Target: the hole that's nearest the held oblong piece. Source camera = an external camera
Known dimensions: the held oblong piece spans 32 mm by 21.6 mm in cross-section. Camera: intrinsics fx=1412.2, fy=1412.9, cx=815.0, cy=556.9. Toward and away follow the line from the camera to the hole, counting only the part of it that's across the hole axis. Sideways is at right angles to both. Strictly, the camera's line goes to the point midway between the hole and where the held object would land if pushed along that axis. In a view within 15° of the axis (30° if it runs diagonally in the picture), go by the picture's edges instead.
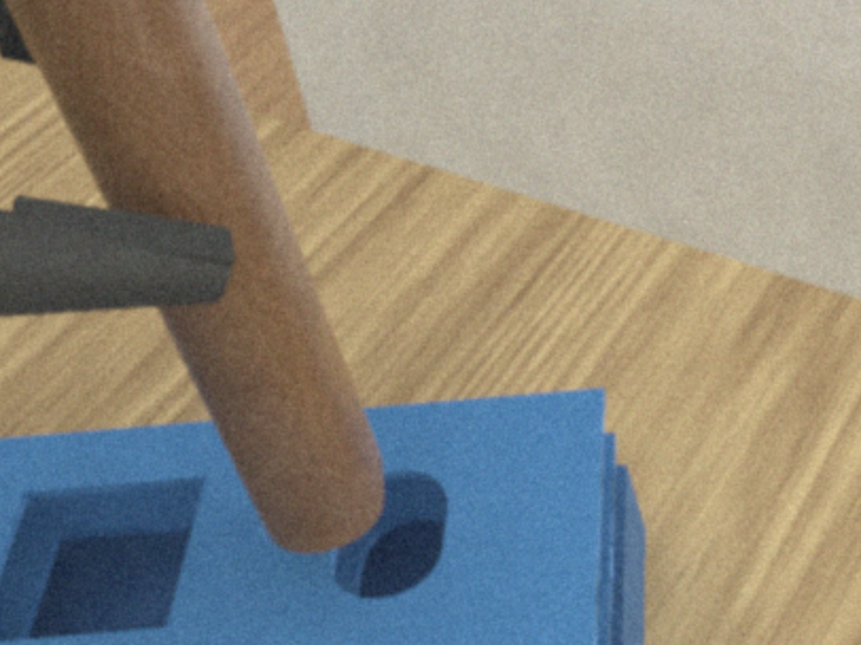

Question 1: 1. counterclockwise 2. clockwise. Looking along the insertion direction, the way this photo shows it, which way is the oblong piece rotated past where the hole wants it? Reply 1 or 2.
1
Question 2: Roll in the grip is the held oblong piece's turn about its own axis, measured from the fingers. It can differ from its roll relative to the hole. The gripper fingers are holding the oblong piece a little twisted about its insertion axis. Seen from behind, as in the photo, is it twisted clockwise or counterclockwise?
Clockwise
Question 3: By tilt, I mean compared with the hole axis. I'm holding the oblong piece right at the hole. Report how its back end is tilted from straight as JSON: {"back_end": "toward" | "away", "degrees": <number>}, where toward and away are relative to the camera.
{"back_end": "away", "degrees": 6}
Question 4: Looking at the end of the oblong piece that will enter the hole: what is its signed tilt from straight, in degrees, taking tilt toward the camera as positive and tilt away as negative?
6°
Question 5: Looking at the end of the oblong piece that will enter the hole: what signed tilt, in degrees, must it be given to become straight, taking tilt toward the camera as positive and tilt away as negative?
-6°
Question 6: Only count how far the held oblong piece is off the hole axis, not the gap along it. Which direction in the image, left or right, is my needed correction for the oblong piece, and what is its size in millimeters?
Right, 7.5 mm
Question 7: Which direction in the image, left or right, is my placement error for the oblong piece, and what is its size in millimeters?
Left, 7.5 mm
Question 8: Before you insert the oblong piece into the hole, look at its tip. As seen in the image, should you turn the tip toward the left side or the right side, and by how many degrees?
The right side, 3 degrees
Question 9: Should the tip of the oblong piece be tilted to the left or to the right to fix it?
The tip should be tilted to the right.
